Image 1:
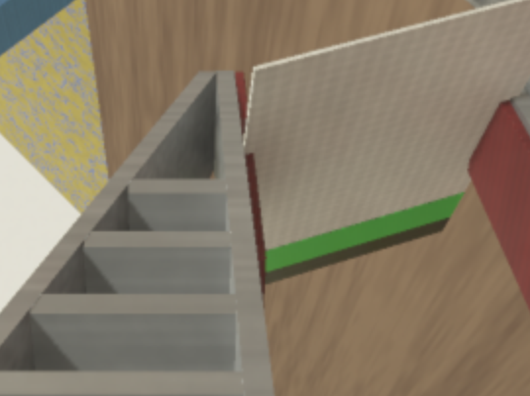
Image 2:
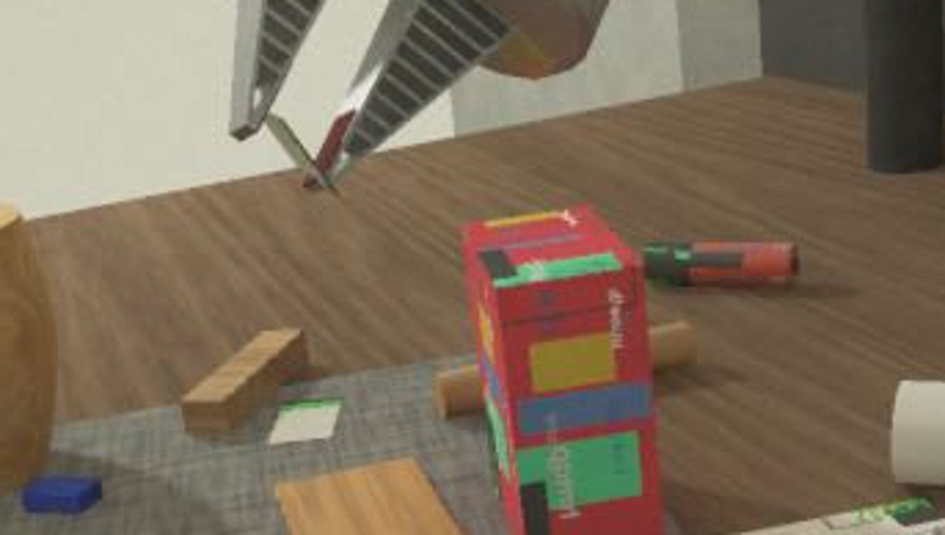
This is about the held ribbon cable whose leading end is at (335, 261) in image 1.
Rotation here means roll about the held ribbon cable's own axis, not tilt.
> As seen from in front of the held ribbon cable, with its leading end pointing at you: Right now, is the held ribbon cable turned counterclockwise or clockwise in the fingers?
Clockwise
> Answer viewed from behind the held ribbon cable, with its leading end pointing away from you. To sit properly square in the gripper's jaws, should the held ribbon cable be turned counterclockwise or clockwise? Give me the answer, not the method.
Clockwise
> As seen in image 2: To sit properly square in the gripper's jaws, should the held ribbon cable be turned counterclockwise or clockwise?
Counterclockwise
